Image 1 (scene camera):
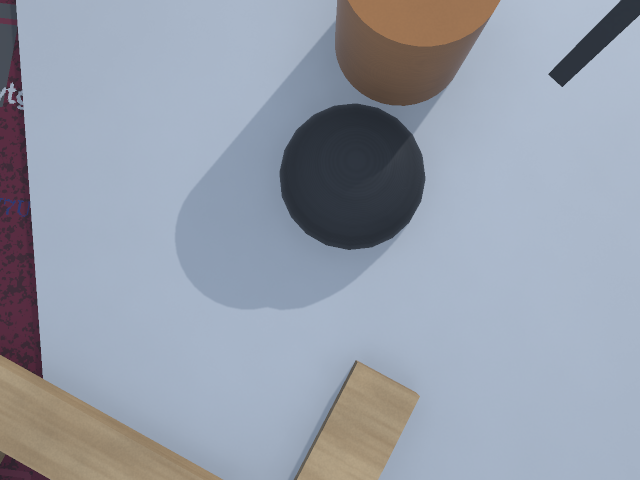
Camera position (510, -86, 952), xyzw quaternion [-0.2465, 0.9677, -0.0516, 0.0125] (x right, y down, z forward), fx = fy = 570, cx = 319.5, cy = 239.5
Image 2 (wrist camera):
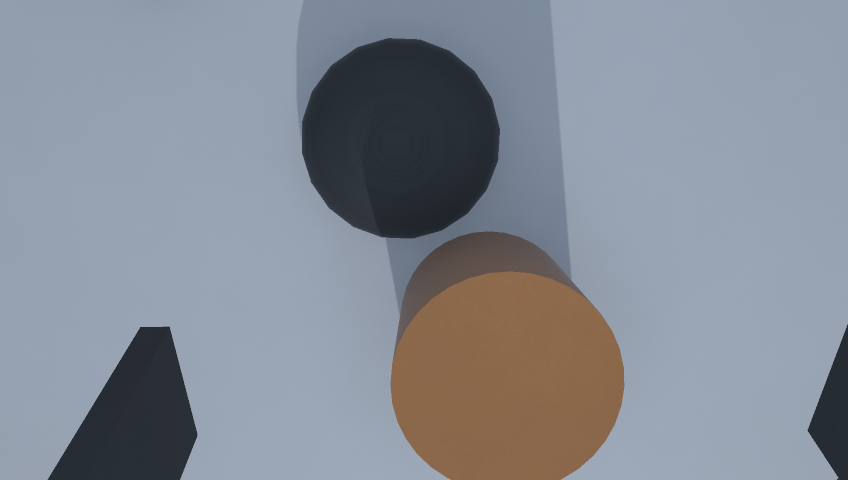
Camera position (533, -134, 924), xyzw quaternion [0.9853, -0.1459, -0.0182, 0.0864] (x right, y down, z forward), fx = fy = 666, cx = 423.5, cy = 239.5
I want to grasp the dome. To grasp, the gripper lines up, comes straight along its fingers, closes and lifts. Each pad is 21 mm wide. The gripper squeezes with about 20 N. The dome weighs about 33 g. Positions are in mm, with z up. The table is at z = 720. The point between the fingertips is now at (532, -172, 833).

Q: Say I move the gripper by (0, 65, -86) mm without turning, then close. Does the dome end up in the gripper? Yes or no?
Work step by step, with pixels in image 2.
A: Open fingertips: (220, 23) and (580, 17)
Their height above the table: 27 mm
Way in: clear.
Between the pads: nothing. They close 2 mm to the side of it.
Answer: No

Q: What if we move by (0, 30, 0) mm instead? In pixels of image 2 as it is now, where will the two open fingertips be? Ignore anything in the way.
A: (109, 186) and (784, 178)

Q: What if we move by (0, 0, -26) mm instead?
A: (236, 327) and (742, 322)

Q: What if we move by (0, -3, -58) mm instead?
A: (280, 295) and (680, 291)

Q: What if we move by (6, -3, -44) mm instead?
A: (292, 306) and (733, 302)

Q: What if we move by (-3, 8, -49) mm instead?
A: (243, 264) and (671, 260)
